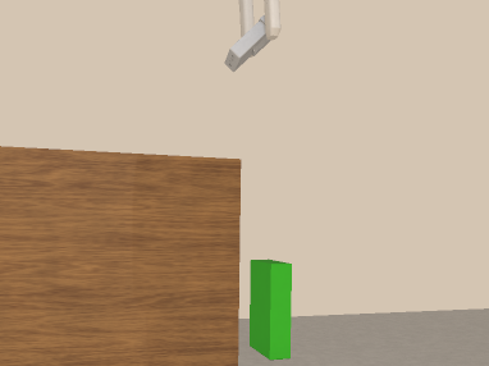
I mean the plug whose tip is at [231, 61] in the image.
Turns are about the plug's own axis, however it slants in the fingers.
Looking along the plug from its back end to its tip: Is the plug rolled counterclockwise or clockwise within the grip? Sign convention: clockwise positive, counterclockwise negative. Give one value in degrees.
13
